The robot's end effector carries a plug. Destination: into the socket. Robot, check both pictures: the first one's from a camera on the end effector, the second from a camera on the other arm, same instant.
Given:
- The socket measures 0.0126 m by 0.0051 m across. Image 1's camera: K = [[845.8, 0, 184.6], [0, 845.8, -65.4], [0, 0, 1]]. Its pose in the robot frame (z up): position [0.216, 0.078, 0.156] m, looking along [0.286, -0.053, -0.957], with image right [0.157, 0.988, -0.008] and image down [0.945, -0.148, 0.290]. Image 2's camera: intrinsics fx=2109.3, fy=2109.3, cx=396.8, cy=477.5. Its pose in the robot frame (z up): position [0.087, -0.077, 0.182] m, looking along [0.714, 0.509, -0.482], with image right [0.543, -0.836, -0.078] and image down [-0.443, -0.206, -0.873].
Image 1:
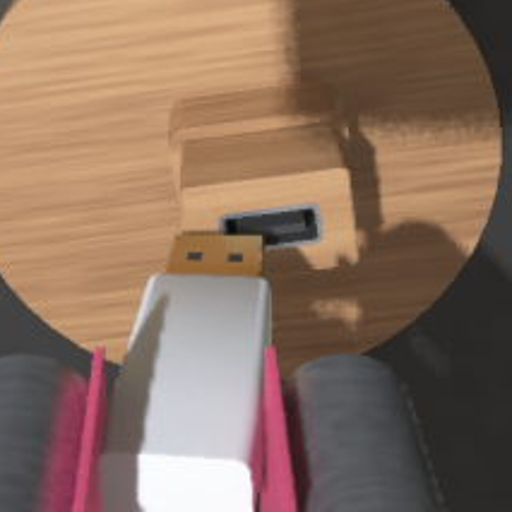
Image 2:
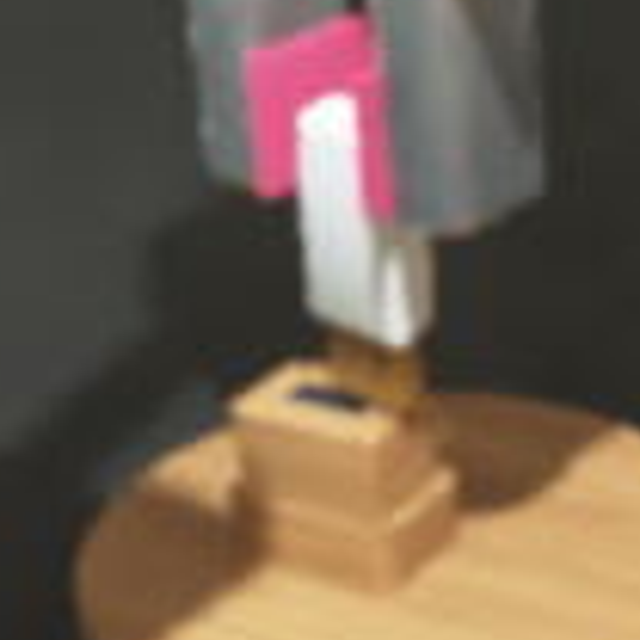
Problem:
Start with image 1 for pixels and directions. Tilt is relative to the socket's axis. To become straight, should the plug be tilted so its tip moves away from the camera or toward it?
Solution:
It should be tilted so its tip moves toward the camera.
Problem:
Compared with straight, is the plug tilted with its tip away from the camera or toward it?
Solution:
It's tilted with its tip away from the camera.
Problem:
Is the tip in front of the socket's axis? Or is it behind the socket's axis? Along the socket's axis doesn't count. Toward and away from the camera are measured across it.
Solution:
Behind
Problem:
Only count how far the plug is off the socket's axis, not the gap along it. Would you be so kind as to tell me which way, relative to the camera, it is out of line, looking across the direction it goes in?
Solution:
Away from the camera
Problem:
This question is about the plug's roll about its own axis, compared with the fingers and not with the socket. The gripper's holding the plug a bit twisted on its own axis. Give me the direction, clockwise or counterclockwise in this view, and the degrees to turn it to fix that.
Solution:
Clockwise, 3°
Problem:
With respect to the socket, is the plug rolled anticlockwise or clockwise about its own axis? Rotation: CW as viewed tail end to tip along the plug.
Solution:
Clockwise
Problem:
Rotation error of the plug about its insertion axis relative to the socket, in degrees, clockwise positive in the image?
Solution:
+5
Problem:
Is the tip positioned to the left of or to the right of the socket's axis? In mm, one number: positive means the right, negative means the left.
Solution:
-7.2
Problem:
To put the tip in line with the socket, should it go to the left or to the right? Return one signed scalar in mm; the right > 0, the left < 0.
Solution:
7.2
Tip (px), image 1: [220, 249]
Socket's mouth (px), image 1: [271, 229]
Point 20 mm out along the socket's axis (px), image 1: [286, 336]
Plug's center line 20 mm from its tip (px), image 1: [202, 345]
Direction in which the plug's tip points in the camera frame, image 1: [0.14, -0.19, 0.97]
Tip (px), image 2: [376, 392]
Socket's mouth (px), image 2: [332, 398]
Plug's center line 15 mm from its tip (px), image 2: [370, 297]
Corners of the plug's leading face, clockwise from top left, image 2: [331, 385], [352, 369], [423, 398], [402, 415]
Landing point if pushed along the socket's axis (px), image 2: [378, 407]
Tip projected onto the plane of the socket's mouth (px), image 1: [219, 238]
